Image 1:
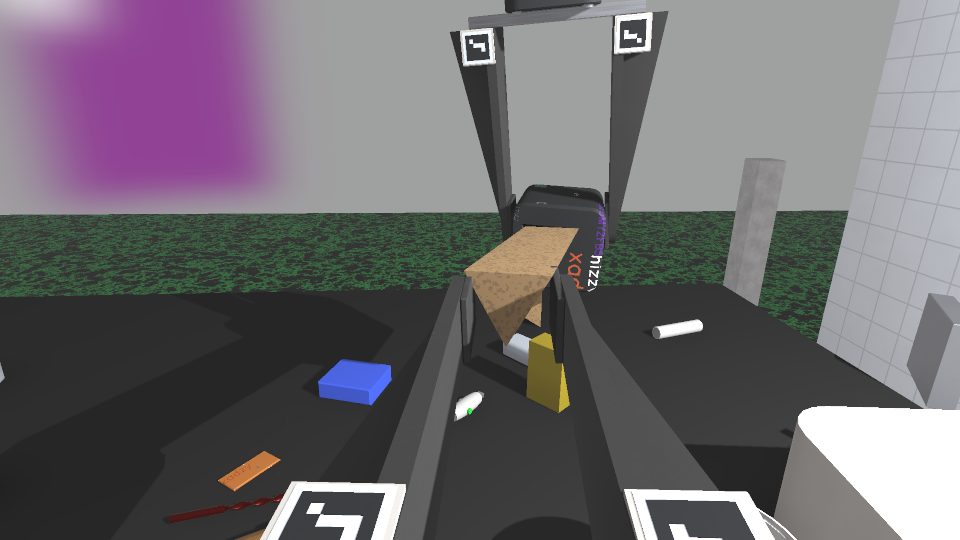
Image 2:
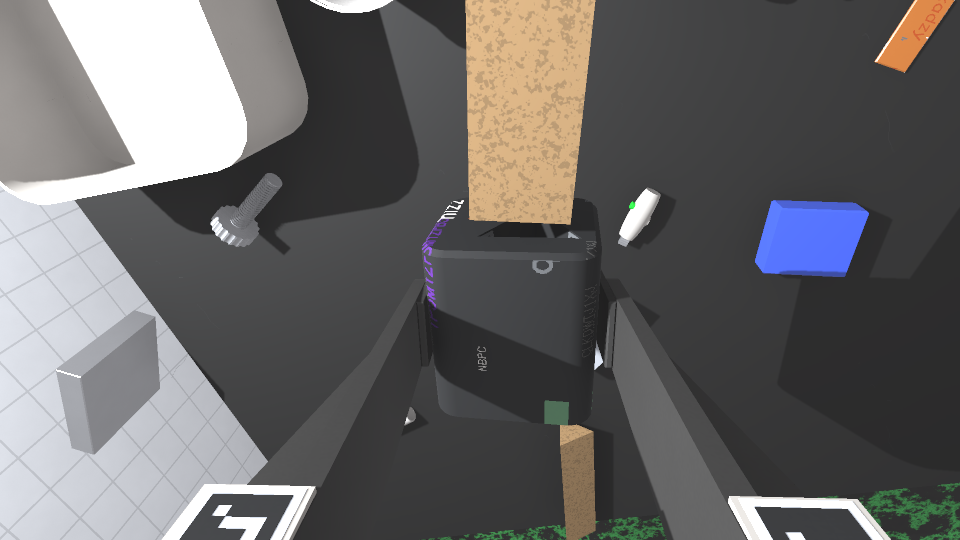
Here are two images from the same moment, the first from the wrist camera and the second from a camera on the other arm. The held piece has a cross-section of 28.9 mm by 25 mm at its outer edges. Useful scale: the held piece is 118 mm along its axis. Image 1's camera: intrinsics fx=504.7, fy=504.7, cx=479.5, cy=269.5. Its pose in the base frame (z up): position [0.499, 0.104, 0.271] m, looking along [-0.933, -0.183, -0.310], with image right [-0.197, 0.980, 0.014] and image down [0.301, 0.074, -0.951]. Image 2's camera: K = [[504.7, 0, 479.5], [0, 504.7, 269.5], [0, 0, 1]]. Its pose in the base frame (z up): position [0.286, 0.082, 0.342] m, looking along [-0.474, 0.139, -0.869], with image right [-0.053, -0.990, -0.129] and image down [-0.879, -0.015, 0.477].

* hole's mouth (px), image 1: (546, 241)
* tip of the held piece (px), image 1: (551, 242)
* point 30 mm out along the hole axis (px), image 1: (541, 257)
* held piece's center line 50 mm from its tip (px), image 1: (537, 259)
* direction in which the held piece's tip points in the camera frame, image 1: [0.26, -0.20, 0.95]
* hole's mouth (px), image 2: (530, 226)
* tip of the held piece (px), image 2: (520, 208)
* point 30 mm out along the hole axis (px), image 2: (530, 126)
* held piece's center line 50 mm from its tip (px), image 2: (528, 25)
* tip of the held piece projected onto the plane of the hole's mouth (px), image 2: (520, 227)
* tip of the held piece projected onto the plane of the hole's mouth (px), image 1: (552, 239)
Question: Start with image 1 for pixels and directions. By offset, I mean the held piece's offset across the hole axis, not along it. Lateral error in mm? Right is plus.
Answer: 3 mm
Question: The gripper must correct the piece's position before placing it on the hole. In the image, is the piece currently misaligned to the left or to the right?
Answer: To the right
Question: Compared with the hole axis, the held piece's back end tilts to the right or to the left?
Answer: left
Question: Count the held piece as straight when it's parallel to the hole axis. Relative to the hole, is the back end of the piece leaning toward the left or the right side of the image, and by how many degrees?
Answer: Toward the left side, 5 degrees
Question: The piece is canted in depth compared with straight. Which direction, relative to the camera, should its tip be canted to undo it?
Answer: Toward the camera
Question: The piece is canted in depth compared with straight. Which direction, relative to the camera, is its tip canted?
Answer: Away from the camera
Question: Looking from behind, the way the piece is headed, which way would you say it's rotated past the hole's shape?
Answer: Counterclockwise.
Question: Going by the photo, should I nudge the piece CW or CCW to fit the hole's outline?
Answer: Nudge it 4° CW.
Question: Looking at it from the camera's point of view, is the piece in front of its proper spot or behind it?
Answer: front
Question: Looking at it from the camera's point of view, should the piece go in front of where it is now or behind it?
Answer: behind
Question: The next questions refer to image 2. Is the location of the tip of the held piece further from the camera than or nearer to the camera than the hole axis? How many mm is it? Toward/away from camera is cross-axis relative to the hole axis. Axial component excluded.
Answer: nearer, 1 mm
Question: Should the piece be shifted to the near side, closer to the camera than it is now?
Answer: No
